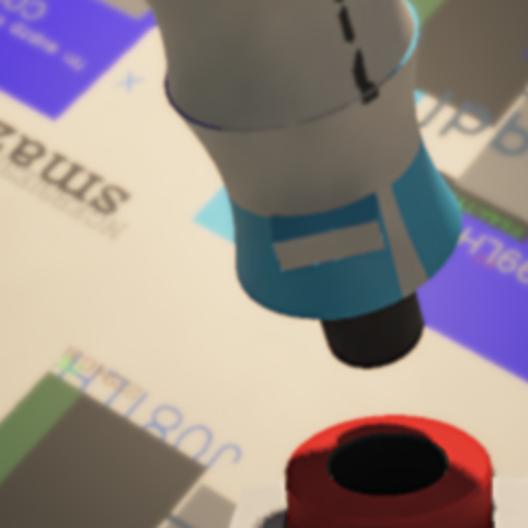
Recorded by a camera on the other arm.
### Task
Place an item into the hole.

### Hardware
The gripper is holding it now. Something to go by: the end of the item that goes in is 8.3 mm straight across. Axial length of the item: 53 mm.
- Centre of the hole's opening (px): (387, 463)
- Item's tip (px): (376, 335)
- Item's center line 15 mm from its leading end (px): (332, 191)
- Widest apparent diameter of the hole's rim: 116 px
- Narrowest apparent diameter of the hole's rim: 61 px
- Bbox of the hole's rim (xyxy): [329, 433, 445, 494]
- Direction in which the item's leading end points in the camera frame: [0.21, 0.65, 0.73]
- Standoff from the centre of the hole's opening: 7.9 mm
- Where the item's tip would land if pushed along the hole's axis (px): (380, 418)
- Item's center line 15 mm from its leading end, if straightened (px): (368, 161)

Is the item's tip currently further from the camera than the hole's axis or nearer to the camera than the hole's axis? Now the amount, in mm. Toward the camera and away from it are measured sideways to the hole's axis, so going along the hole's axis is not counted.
Further, 7.4 mm

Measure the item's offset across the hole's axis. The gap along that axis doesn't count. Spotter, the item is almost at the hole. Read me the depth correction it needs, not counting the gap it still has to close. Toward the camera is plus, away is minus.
+7.4 mm

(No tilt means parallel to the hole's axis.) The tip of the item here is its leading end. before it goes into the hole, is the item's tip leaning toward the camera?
no

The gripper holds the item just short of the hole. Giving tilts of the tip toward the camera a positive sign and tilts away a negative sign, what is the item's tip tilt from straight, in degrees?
-15.9°

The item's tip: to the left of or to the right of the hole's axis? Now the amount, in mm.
Left, 0.4 mm

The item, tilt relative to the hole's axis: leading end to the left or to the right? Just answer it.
Right

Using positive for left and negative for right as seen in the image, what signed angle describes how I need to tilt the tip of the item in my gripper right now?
10.7°
